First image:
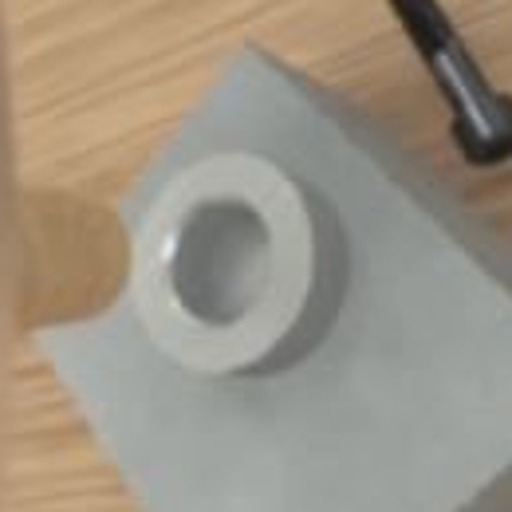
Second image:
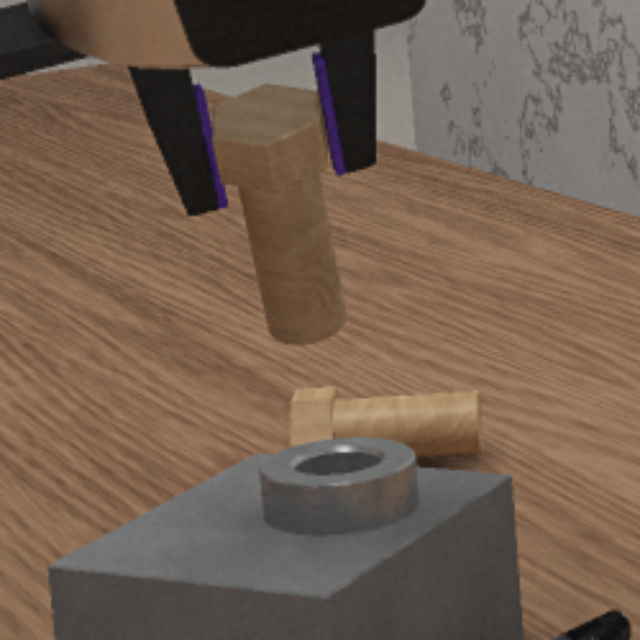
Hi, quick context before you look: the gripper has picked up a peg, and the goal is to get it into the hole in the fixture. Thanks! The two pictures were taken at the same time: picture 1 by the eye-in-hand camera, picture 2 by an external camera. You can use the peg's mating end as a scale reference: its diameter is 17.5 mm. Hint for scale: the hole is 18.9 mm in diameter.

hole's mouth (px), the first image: (214, 261)
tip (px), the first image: (68, 255)
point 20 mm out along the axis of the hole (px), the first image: (129, 240)
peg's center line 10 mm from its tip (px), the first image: (32, 255)
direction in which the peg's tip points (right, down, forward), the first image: [0.35, 0.00, 0.94]
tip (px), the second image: (307, 321)
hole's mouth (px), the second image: (337, 460)
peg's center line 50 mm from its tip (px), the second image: (267, 125)
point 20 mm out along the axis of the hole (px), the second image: (329, 371)
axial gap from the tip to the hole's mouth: 31.9 mm
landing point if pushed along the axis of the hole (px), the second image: (319, 463)
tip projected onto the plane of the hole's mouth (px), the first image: (214, 287)
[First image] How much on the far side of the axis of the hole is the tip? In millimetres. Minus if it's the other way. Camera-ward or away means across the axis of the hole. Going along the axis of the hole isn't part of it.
-1.1
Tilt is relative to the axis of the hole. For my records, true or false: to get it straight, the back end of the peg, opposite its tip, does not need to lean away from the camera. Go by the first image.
False
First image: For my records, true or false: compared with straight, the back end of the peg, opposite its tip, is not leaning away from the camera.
True
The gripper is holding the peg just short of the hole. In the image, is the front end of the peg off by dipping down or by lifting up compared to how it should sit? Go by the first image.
up
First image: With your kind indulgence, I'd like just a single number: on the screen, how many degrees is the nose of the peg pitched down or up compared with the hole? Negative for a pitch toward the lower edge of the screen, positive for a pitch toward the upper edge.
+5°
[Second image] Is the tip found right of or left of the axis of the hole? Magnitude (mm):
left, 3.9 mm
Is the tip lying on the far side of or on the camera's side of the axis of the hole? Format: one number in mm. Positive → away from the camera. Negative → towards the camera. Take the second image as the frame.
-1.0
